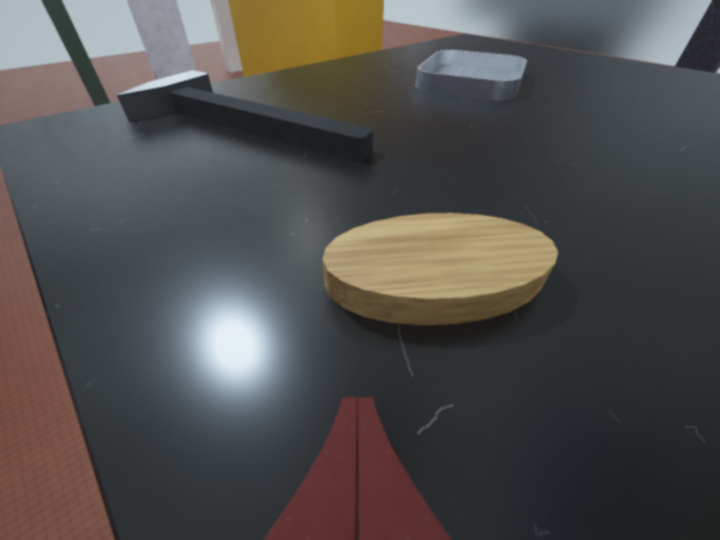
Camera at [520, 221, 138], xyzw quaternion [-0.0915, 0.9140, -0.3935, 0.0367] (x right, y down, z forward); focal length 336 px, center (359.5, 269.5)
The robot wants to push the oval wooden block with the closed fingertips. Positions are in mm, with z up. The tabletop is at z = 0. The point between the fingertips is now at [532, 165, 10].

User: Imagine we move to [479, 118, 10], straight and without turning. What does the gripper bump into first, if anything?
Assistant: Nothing
